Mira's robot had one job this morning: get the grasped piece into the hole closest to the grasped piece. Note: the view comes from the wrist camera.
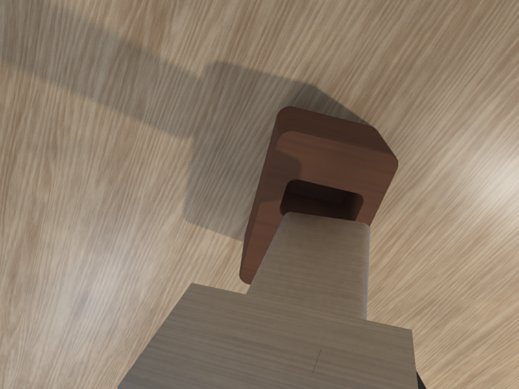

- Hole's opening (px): (320, 205)
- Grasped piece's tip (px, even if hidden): (324, 236)
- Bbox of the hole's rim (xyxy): [277, 177, 366, 231]
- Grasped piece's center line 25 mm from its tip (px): (316, 267)
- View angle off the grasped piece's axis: 33 degrees
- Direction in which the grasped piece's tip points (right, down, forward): [0.29, -0.42, 0.86]
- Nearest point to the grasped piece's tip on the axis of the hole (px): (326, 232)
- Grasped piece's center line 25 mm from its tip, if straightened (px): (331, 272)
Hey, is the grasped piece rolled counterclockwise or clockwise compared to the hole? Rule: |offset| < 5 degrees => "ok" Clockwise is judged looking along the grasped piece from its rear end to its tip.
Counterclockwise
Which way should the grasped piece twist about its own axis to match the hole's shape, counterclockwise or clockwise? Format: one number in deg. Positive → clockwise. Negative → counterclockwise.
+14
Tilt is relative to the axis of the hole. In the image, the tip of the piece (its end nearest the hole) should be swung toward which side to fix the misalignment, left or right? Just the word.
left
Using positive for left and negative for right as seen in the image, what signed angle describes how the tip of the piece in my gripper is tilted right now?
-13°
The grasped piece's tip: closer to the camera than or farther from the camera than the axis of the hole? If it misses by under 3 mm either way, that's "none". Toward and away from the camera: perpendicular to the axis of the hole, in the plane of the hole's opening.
none
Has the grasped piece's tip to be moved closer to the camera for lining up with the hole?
Yes
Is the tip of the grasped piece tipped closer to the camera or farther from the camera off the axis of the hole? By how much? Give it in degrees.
7 degrees farther
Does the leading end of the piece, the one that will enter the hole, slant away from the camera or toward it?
away
